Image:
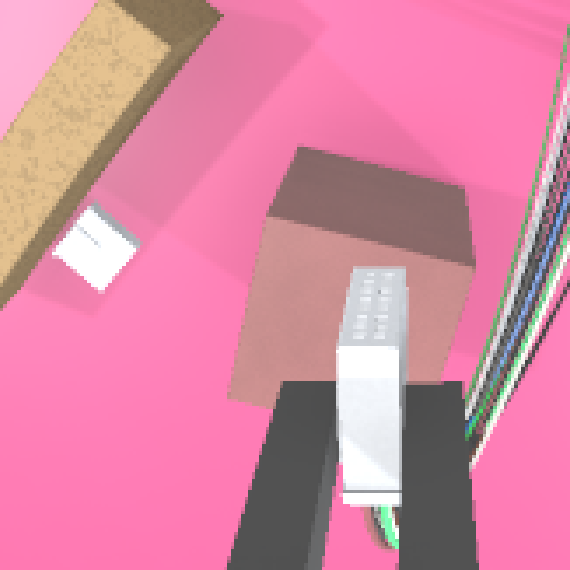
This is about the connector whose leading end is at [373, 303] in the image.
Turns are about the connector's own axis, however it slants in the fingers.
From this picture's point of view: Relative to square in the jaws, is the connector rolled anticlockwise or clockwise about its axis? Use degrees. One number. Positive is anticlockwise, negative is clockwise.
-1.4
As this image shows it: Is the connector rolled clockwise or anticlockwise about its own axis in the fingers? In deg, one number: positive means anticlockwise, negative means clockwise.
-1.4
